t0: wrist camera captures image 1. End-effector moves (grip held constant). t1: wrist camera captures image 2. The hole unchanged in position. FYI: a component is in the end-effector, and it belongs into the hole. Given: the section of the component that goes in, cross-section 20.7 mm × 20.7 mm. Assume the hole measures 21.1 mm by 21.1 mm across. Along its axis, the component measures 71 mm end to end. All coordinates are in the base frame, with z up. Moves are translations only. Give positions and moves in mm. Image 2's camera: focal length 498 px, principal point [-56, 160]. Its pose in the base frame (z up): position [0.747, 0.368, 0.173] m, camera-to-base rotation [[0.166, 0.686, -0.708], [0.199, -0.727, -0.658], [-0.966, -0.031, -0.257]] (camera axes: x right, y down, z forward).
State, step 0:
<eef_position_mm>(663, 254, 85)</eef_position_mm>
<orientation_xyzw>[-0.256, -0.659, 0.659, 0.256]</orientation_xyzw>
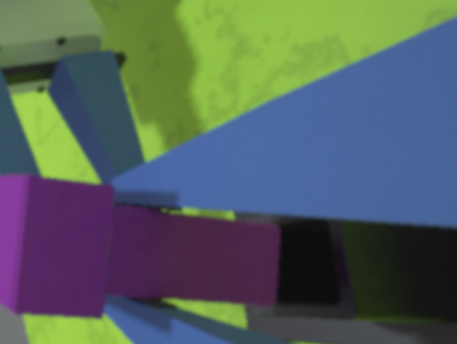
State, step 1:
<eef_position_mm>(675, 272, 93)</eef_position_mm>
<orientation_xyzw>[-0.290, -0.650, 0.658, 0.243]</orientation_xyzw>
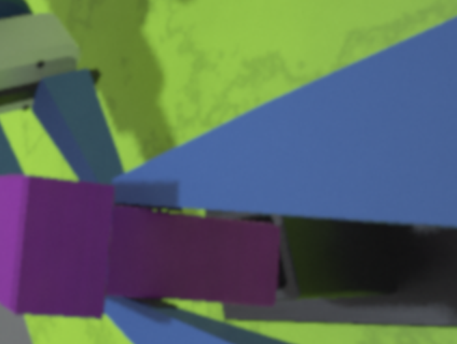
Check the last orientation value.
[-0.290, -0.650, 0.658, 0.243]
